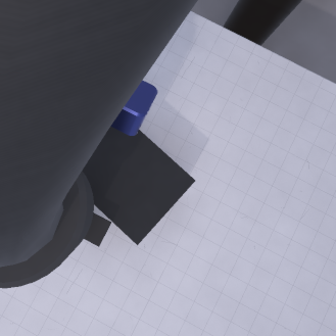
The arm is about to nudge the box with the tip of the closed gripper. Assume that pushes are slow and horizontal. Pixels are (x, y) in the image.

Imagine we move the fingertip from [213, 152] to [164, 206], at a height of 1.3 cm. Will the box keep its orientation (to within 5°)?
No
